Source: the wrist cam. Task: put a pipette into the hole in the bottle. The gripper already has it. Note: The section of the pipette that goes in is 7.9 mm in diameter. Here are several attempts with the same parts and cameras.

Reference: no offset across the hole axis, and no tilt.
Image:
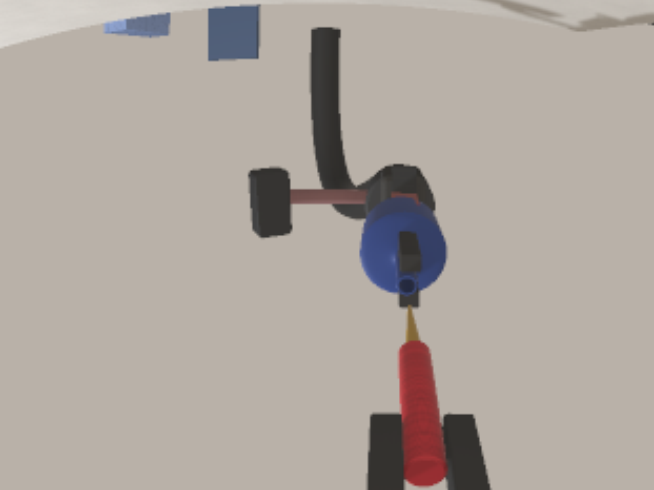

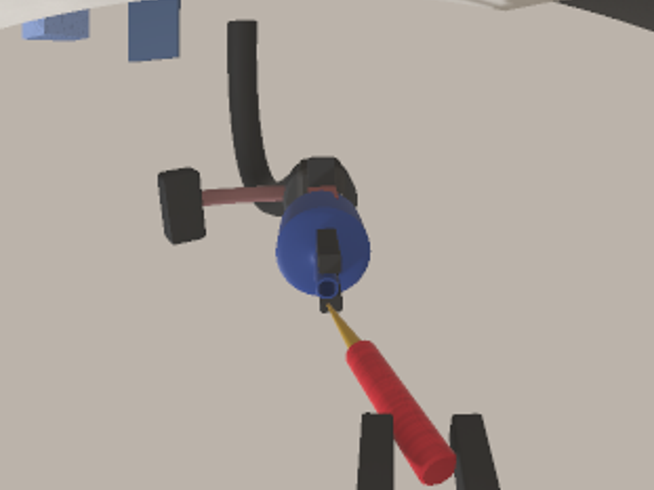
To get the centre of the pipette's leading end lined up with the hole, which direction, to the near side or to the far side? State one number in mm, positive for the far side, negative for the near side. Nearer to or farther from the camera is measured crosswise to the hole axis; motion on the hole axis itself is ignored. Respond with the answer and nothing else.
-4.7

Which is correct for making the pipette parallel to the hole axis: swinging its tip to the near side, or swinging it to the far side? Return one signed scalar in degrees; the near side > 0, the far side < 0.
-2.2

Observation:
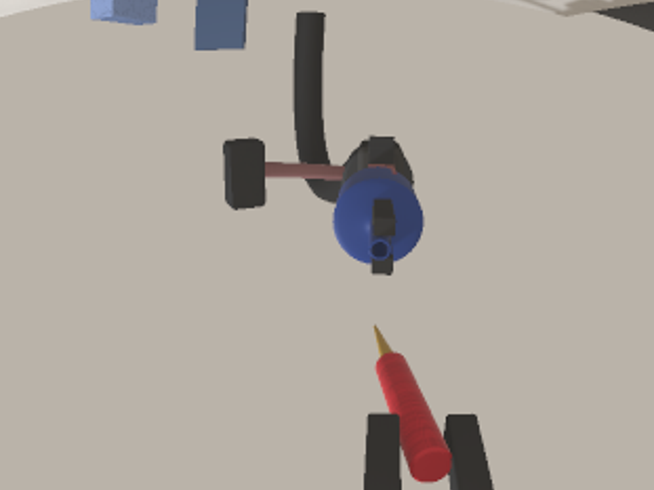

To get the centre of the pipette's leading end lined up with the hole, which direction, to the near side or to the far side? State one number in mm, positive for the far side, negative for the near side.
-32.8

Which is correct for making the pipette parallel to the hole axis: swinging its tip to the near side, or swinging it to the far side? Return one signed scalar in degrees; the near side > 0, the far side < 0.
+6.6

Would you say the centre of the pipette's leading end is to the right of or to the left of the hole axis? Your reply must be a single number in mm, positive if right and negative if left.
-4.0

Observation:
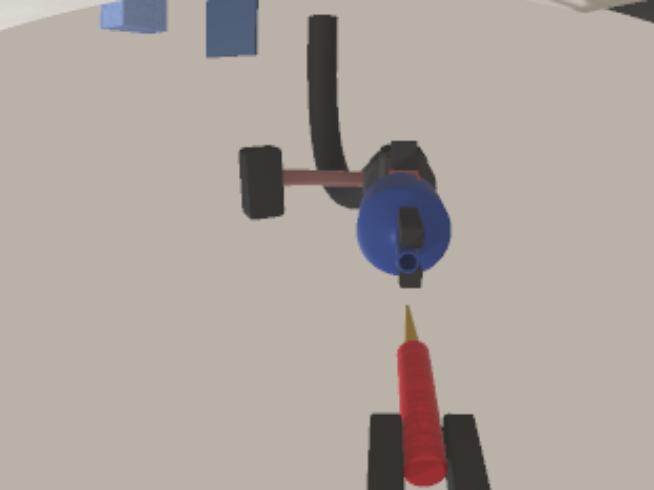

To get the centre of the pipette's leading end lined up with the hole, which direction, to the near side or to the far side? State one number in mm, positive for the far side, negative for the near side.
-21.1

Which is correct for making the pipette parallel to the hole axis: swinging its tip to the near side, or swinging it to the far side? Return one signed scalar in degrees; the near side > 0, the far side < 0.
-0.1

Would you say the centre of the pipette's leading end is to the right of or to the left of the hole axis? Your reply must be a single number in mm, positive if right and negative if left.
-3.1
